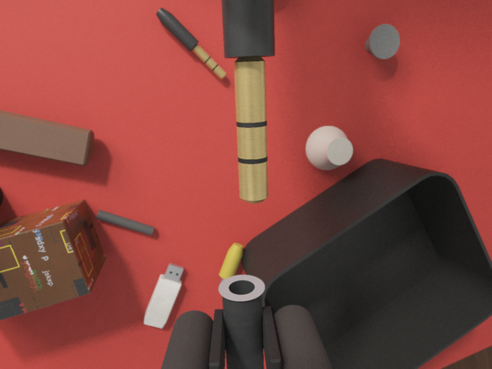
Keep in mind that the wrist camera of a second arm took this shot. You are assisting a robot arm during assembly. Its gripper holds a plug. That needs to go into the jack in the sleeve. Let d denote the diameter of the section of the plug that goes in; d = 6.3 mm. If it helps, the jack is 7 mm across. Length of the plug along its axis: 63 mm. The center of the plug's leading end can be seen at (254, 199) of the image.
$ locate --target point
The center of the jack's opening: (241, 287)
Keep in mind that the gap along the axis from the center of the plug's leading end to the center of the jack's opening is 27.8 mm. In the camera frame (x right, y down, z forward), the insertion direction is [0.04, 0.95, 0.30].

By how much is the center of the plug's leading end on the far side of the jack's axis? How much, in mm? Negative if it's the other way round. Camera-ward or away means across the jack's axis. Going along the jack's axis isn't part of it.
-8.7

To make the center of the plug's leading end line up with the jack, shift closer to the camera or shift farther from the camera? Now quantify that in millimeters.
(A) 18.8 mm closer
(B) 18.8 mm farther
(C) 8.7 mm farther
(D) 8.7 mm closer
C

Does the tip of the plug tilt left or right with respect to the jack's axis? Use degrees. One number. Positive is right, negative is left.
0

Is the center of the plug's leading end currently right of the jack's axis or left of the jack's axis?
Right

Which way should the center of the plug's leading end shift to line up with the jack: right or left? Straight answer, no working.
Left
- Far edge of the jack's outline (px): (241, 280)
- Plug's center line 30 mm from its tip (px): (249, 56)
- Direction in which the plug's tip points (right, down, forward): [0.04, 0.95, 0.30]
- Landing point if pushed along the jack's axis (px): (257, 306)
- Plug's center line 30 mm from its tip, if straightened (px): (249, 56)
